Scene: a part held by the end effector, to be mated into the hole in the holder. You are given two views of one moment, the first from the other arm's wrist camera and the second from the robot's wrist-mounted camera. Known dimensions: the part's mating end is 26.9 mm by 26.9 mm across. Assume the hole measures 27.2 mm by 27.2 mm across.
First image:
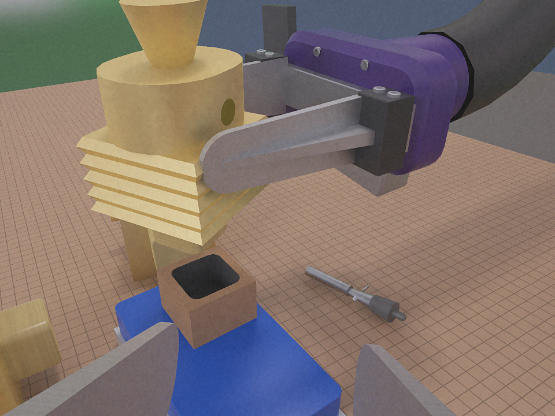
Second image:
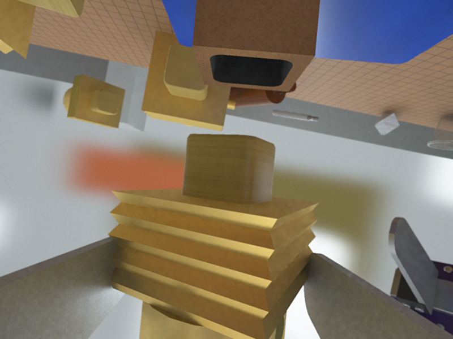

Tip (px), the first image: (191, 234)
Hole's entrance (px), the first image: (205, 275)
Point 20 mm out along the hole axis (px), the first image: (202, 242)
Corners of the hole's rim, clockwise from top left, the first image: (168, 271), (215, 252), (243, 279), (193, 301)
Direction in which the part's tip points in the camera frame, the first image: [-0.01, 0.85, 0.52]
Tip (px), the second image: (233, 139)
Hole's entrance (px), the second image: (249, 72)
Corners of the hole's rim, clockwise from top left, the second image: (208, 53), (296, 60), (279, 87), (213, 81)
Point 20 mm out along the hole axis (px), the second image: (244, 127)
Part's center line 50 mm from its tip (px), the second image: (221, 272)
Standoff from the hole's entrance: 24.1 mm
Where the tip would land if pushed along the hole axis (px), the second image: (239, 75)
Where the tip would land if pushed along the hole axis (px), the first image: (195, 274)

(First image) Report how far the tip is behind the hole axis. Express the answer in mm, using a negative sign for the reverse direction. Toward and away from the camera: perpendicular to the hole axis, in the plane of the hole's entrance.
1.7

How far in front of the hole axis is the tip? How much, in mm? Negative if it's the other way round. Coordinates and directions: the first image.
-1.7

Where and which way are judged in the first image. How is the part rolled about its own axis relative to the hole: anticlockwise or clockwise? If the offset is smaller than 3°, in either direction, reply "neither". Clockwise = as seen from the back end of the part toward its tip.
Anticlockwise

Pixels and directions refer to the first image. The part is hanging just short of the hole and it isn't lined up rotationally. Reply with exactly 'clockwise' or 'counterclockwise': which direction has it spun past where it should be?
counterclockwise

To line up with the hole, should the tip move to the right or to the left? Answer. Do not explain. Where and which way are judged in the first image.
Right

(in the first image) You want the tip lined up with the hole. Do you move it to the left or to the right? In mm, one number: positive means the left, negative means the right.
-4.8

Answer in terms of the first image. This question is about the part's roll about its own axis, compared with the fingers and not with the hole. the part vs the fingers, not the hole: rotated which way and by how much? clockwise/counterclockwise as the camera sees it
counterclockwise, 27°

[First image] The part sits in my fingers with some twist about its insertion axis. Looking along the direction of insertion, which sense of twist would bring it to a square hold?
Clockwise

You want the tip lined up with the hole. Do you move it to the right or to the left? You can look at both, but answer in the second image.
Right

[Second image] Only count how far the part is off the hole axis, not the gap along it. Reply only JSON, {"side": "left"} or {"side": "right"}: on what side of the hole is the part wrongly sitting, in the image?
{"side": "left"}
